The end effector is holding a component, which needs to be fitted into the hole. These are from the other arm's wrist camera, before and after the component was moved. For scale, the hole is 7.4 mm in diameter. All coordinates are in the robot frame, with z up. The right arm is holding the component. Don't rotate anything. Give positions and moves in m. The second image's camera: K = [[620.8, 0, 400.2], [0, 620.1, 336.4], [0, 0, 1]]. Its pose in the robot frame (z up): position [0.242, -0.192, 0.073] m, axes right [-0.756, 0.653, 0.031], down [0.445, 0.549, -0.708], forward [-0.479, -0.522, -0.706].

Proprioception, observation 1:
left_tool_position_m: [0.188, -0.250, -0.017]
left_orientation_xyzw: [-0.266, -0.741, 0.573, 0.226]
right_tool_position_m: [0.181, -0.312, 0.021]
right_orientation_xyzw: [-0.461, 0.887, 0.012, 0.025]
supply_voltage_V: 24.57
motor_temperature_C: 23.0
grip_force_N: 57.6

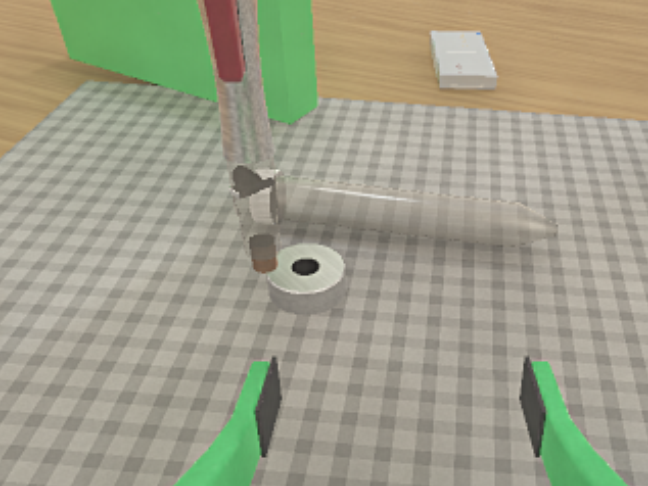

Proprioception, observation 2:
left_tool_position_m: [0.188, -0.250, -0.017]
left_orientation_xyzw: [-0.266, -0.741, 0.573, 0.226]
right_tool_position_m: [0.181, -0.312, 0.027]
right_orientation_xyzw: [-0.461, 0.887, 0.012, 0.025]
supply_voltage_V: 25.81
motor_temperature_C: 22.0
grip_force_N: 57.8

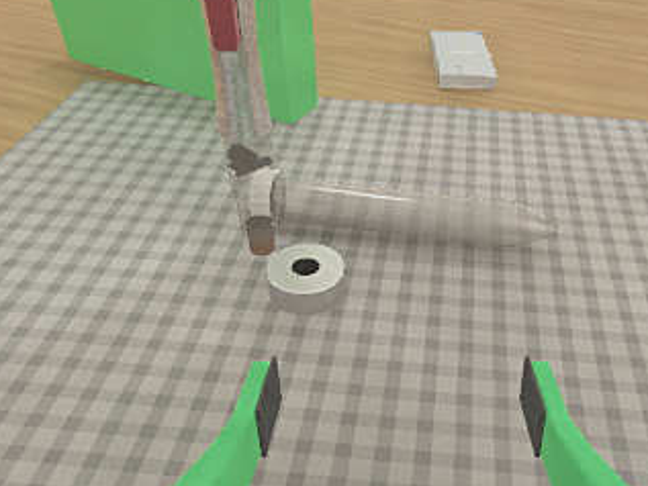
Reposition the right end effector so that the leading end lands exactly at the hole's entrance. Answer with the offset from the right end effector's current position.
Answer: [-0.010, 0.003, -0.009]
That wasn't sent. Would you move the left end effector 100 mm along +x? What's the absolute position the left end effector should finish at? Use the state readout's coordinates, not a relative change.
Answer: [0.288, -0.250, -0.017]
